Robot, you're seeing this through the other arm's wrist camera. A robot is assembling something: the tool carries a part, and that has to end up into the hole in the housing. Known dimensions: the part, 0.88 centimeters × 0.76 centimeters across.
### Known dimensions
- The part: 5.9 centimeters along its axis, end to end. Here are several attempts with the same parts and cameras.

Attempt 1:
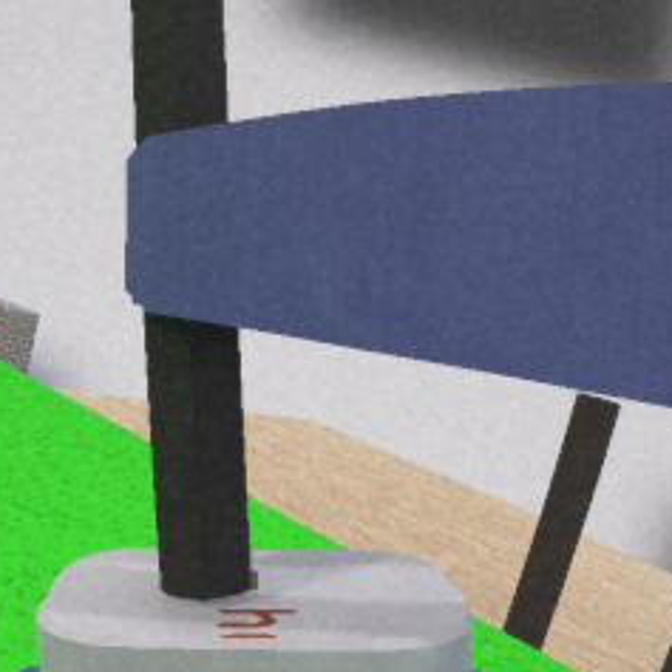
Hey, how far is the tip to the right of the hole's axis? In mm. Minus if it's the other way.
-0.1
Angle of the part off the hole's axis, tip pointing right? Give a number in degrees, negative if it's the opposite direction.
3
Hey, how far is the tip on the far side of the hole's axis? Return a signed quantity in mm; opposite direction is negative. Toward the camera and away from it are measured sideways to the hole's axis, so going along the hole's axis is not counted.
-4.0
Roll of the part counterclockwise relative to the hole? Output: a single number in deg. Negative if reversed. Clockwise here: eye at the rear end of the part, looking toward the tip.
0
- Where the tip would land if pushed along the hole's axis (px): (207, 594)
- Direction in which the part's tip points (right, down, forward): [0.05, 0.99, 0.15]

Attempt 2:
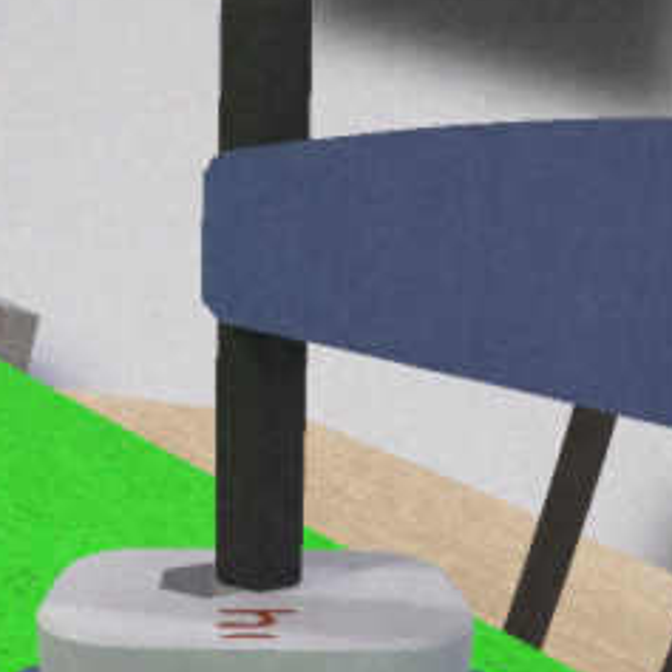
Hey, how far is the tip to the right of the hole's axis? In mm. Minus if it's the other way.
4.6
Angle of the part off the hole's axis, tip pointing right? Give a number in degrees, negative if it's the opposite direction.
0
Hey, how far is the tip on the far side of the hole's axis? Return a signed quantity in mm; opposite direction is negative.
-0.2
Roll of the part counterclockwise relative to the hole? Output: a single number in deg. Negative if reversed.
-3
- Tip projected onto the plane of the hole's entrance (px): (259, 580)
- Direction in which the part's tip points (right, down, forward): [-0.01, 0.97, 0.22]

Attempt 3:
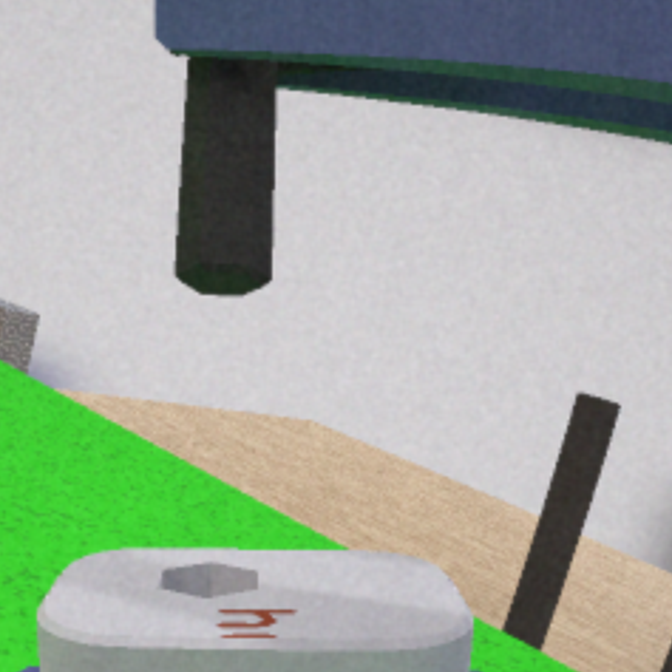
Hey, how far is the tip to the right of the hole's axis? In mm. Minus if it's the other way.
1.2
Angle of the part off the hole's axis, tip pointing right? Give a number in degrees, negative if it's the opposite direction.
-2
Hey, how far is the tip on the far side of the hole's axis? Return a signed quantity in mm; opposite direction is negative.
3.5
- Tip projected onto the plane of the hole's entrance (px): (221, 567)
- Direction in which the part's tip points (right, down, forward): [-0.03, 0.99, -0.13]

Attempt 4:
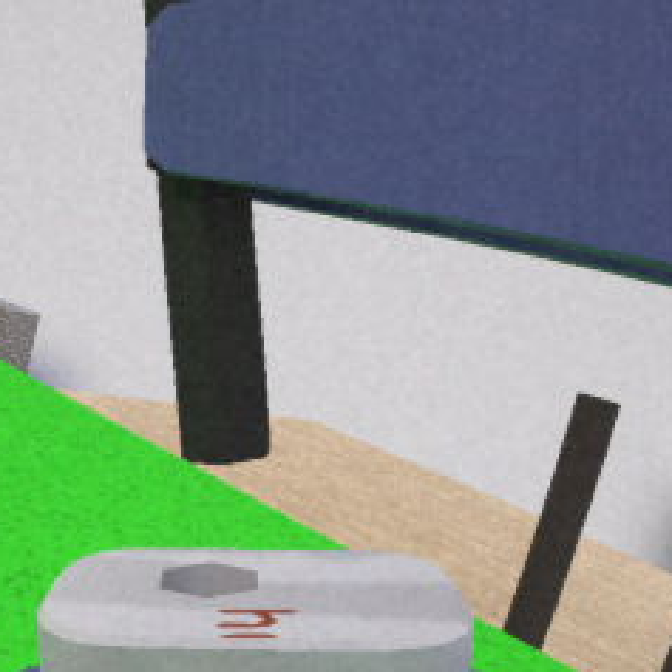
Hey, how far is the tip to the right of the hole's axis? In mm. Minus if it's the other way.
1.7
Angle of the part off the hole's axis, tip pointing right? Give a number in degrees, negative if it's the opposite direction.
5
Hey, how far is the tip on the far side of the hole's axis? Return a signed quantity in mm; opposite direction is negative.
-0.1
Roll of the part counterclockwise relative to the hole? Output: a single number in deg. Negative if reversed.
-1
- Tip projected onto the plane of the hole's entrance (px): (227, 579)
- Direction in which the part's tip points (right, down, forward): [0.08, 0.97, 0.22]

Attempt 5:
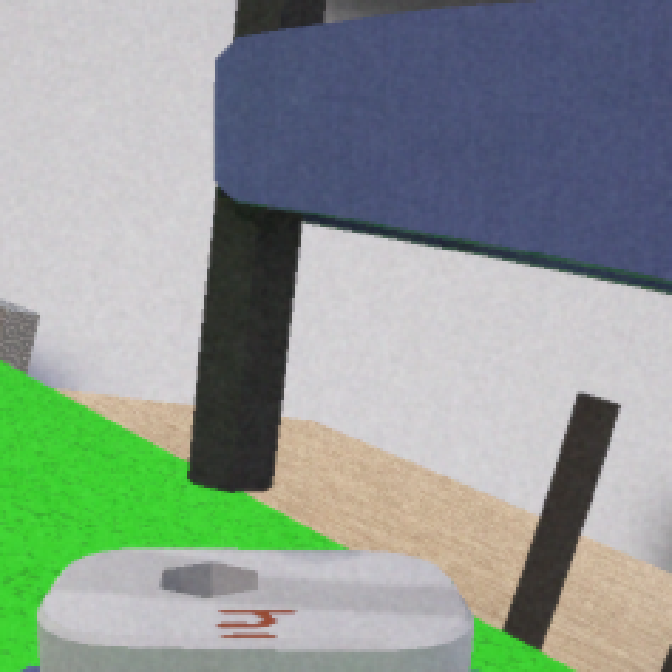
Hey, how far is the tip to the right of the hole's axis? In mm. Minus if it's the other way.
1.8
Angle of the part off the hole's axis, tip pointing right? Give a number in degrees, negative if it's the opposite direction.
-5
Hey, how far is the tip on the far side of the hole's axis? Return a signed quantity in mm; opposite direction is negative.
1.8
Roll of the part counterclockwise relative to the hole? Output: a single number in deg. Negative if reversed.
2
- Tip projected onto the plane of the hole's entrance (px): (228, 572)
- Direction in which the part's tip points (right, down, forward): [-0.11, 0.97, 0.22]

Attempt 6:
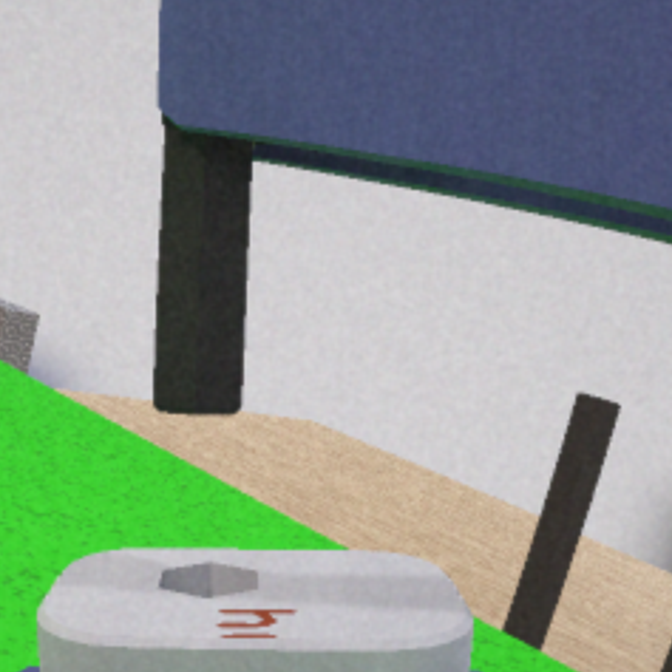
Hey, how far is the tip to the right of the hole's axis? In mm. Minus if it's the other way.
-1.0
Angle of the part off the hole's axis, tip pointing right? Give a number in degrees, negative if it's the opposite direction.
-2
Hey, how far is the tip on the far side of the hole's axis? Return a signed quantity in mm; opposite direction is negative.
1.0
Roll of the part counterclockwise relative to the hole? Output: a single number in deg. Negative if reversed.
-1
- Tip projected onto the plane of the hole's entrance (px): (198, 575)
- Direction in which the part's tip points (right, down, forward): [-0.04, 0.99, 0.13]
